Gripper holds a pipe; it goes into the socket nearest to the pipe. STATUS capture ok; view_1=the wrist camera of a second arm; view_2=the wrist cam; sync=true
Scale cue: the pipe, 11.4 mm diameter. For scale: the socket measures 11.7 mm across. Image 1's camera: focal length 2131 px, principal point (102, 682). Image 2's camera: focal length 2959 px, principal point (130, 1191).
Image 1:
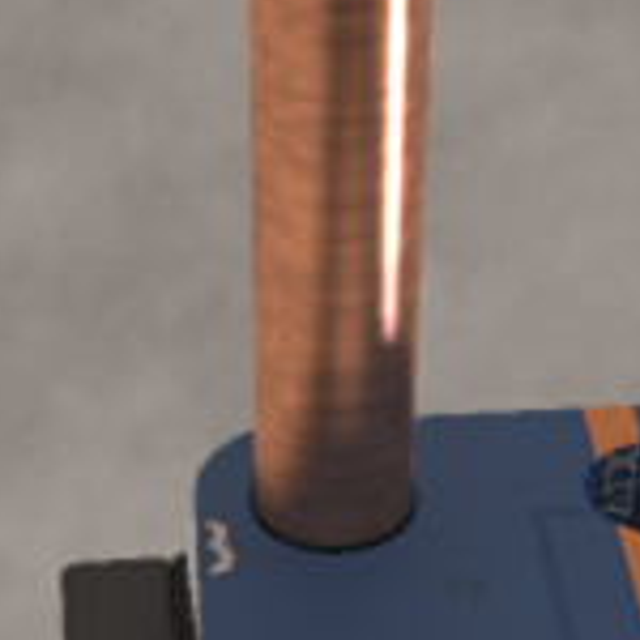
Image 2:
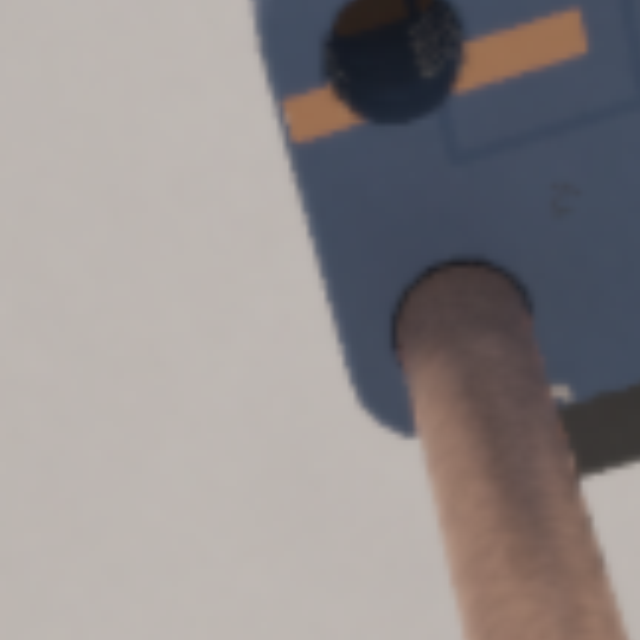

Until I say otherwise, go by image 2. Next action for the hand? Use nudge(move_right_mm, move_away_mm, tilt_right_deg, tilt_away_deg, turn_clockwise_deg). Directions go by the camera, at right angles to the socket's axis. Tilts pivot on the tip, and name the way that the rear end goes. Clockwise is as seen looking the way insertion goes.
nudge(0.0, 0.0, 0, 0, 0)
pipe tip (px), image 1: (333, 497)
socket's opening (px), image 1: (333, 499)
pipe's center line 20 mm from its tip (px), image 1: (336, 260)
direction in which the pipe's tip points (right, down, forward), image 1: [0.06, 0.74, 0.67]
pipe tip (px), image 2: (462, 328)
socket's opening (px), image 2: (462, 327)
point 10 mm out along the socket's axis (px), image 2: (474, 373)
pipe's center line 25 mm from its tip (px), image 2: (494, 450)
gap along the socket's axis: 0.2 mm
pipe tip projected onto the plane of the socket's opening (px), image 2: (462, 327)
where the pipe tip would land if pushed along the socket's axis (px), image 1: (333, 499)
